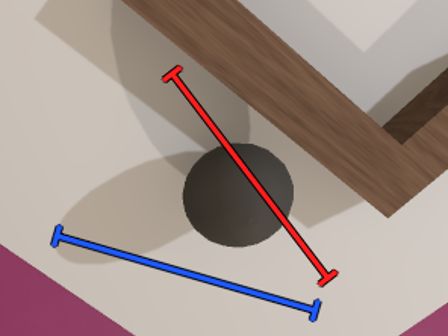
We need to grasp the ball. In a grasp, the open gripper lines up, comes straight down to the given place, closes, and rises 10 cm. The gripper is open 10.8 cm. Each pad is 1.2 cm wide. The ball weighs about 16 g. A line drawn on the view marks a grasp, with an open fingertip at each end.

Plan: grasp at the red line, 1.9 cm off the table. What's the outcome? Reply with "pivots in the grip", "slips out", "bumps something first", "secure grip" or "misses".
secure grip
